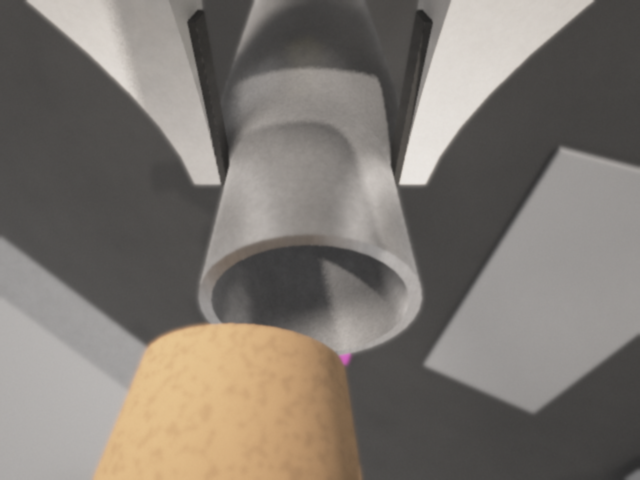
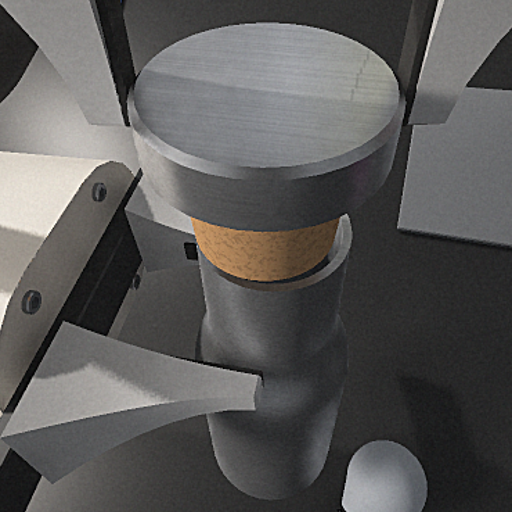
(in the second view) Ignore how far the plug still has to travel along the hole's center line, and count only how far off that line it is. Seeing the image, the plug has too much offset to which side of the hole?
The left
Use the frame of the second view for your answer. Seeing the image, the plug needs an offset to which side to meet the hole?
The right
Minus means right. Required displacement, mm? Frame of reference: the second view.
-1 mm
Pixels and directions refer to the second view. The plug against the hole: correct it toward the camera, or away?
away
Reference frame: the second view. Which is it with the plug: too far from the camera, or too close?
Too close to the camera, 8 mm.
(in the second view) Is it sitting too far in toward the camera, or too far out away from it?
Too far in toward the camera
